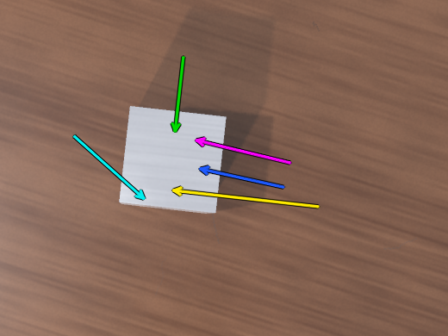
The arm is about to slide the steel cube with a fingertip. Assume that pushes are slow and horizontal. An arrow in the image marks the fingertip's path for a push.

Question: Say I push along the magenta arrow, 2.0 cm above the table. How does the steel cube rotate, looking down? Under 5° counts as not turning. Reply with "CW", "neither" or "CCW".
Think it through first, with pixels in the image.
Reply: The push goes from [289, 162] to [197, 140].
In the image, it goes mostly left.
The center of mass is at [170, 163].
The push's line passes above the center of mass.
Pushing left, above the center of mass, turns it counterclockwise.
Answer: CCW
